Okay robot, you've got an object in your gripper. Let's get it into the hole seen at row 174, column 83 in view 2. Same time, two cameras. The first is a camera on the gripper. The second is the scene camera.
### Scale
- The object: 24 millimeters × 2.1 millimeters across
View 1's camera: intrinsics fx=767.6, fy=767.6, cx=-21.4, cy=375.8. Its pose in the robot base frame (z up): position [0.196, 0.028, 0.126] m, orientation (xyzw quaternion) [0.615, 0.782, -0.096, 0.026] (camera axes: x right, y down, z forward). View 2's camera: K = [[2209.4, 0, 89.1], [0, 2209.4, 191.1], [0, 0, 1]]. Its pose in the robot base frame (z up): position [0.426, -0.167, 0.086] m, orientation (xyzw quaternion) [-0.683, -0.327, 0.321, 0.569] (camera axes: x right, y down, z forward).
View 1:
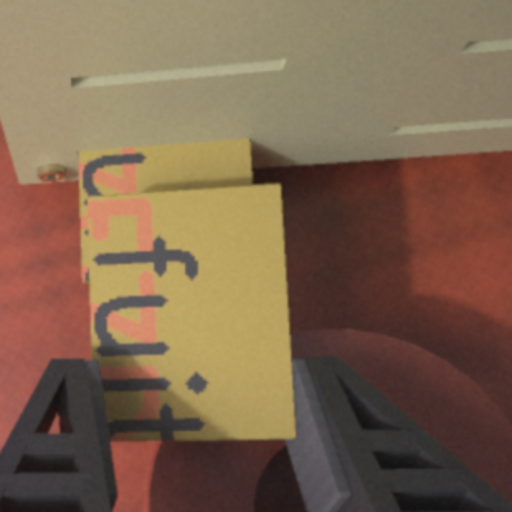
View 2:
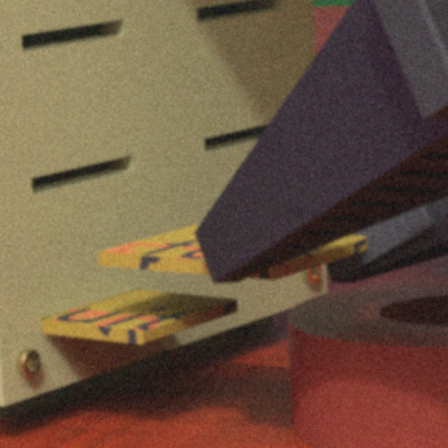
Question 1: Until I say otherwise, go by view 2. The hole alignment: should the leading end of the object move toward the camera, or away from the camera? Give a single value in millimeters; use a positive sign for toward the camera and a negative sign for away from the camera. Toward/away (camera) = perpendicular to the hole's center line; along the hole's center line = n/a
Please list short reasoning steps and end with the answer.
View 2: leading end at (147, 244), hole at (83, 174)
View 1: leading end at (181, 192), hole at (175, 73)
Let g be the gap along the axis, d the offset away from view 2's camera, and s the offset downward in view 2
s ≈ 10.1 mm
In view 2 it looks 10.2 mm out along the axis: 0.77 g + 0.64 d - 0.01 s = 10.2
In view 1 it looks 0.0 mm across the axis (right is positive): 0.95 d - 0.31 s = 0.0
Solving: g = 10.6 mm, d = 3.3 mm
Answer: 3.3
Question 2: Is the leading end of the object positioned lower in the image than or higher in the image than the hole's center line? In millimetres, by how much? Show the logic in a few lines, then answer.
Leading end at (147, 244), hole at (83, 174)
Gap along the axis ≈ 10.7 mm
Pushed straight in, it lands at (93, 240)
Its miss has a component of 65.4 px down in the image
Scale that way ≈ 6.46 px/mm
Offset = 65.4 / 6.46 = 10.1 mm
Answer: Lower, 10.1 mm
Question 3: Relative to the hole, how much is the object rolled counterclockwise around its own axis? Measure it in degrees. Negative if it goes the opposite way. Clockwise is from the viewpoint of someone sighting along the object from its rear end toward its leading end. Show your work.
Across its leading end, its midline runs from (146, 237) to (147, 251)
Matched to the hole, that would run from (146, 237) to (147, 251)
So it's rolled about 0°
Answer: 0
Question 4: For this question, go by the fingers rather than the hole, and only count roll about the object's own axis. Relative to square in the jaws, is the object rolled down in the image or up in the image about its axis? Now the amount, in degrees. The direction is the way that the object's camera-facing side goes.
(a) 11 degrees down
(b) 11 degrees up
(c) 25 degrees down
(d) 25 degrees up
a
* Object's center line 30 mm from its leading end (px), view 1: (191, 424)
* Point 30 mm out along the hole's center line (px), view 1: (186, 324)
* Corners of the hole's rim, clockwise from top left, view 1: (70, 77), (287, 58), (282, 69), (71, 88)
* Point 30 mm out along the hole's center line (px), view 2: (241, 182)
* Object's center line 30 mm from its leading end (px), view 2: (311, 257)
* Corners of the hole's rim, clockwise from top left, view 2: (31, 178), (132, 154), (133, 170), (32, 194)
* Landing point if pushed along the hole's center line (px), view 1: (177, 113)
